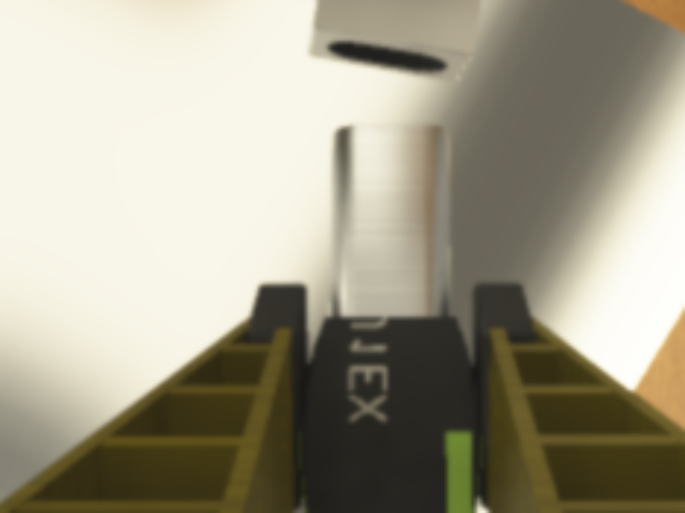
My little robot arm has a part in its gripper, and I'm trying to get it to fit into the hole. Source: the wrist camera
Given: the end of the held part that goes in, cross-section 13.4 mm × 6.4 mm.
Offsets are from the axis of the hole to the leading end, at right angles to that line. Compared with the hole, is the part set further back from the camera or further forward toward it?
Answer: Further back
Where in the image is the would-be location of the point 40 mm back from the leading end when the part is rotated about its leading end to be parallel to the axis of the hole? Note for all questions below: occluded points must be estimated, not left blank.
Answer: (335, 489)
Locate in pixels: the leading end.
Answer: (390, 131)
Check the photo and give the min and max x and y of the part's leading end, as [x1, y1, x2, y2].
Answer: [335, 124, 444, 137]
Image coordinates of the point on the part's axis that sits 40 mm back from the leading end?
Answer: (390, 493)
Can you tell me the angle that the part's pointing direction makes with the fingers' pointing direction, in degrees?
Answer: 63°
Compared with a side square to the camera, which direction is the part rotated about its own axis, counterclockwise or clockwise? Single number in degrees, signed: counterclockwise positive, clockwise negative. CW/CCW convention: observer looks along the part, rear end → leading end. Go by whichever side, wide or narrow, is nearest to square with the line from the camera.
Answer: 0
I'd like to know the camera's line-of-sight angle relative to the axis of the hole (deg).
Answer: 72°
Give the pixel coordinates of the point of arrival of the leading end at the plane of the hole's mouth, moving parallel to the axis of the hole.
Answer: (399, 67)
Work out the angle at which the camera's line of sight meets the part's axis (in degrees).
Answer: 76°
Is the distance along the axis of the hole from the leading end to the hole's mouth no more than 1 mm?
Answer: No
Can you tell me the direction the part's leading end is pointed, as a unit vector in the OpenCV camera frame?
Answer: [0.00, -0.97, 0.25]
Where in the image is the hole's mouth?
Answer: (387, 57)
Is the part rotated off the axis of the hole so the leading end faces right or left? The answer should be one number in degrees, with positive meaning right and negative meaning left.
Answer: -8
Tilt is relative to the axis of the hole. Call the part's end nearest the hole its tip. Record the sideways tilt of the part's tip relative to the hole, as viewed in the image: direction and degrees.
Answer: Left, 8°
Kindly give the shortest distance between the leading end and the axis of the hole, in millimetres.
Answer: 3.7 mm
